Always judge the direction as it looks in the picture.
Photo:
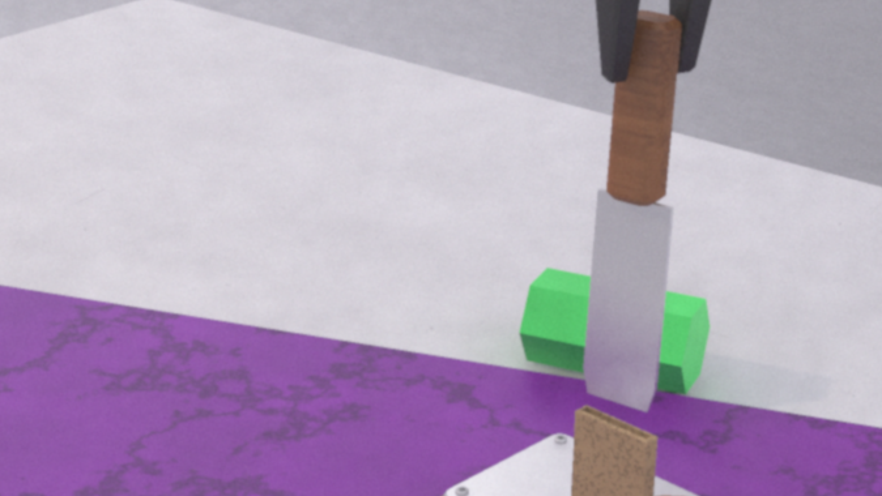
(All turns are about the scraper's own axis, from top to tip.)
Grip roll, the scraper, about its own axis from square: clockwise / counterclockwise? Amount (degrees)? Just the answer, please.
Counterclockwise, 27.8°
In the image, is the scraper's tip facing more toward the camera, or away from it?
Away
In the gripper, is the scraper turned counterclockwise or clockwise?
Counterclockwise
